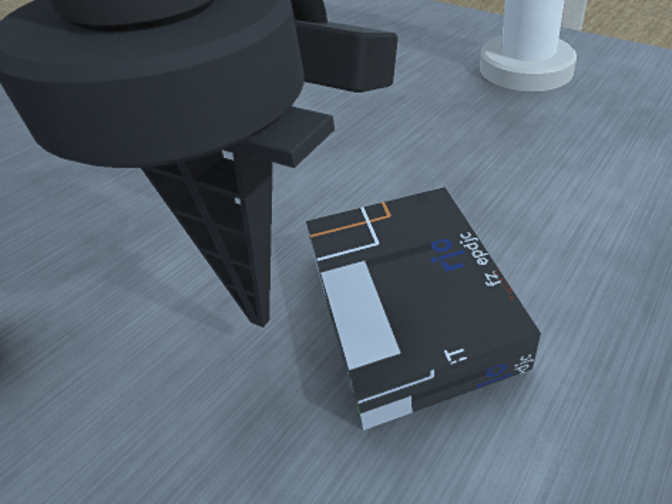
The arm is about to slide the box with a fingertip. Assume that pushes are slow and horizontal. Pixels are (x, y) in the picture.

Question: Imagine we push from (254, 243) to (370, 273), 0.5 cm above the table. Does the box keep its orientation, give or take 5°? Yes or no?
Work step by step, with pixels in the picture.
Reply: In the picture, it goes mostly right.
The center of mass is at (410, 289). Projected to the push's height, it's at (411, 301).
The push's line passes above the center of mass.
Pushing right, above the center of mass, turns it clockwise.
Answer: No
